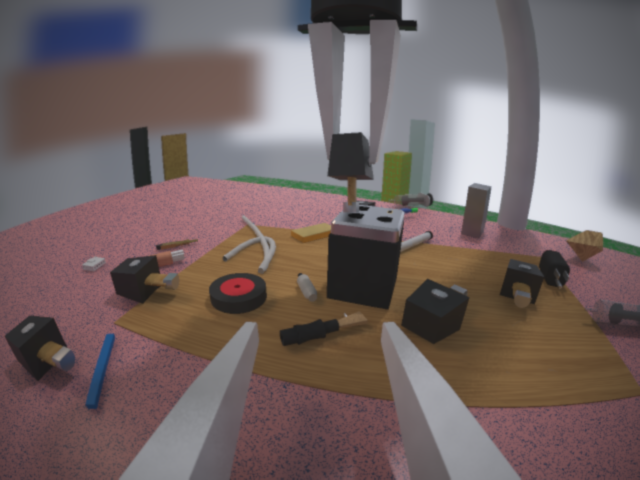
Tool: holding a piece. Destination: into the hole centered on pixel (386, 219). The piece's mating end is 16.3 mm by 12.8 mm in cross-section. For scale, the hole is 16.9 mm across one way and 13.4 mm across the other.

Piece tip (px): [352, 212]
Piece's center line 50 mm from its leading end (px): [351, 154]
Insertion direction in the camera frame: [-0.02, 0.93, 0.37]
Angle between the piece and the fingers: 16.0 degrees
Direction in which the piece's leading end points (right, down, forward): [0.01, 0.99, 0.10]
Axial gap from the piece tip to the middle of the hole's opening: 2 mm
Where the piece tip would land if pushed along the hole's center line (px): [352, 214]
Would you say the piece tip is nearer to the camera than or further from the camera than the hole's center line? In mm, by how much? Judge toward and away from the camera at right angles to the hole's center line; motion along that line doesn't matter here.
Can't tell exactly from this view: probably between 0 mm and 12 mm further. I'd look again from closer, or from another side.
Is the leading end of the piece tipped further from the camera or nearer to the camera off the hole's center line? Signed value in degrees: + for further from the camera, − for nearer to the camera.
-15.4
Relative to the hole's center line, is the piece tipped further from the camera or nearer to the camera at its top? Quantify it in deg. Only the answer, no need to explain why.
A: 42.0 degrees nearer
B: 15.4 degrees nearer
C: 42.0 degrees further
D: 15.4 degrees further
D
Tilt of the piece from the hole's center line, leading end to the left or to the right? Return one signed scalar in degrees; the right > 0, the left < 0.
4.3
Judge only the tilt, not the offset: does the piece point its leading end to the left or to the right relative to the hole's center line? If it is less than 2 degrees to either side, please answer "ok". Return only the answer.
Right
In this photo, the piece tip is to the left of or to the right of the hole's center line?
Left
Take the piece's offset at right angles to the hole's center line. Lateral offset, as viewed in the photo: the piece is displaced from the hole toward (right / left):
Left
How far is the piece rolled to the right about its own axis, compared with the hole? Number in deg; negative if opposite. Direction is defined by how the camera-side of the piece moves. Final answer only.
0.0
